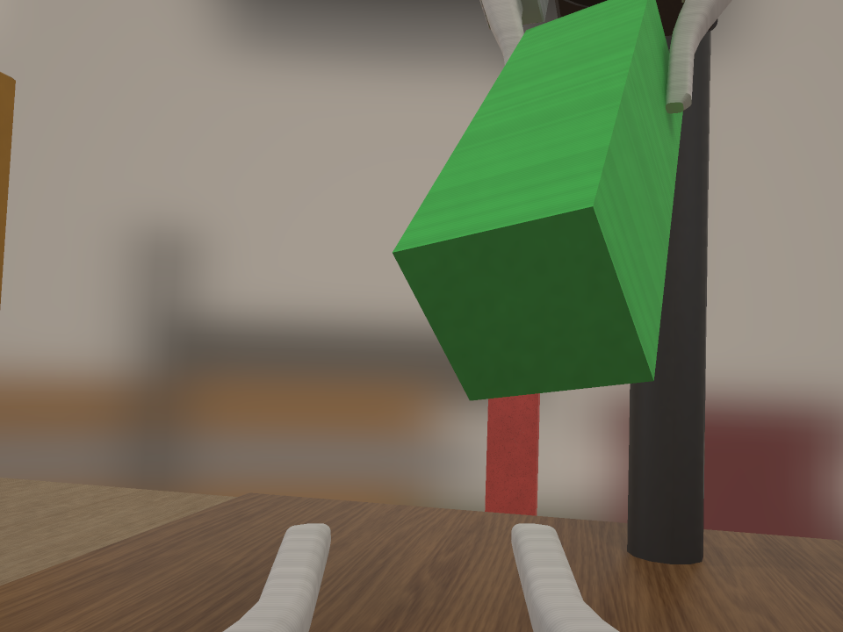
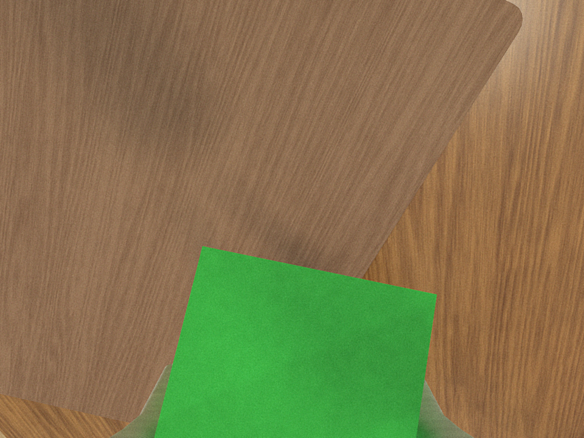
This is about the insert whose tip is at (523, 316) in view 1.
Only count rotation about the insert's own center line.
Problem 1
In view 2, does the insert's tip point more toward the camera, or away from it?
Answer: away

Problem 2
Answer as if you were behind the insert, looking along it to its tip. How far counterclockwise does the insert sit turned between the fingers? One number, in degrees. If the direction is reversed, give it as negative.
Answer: -12
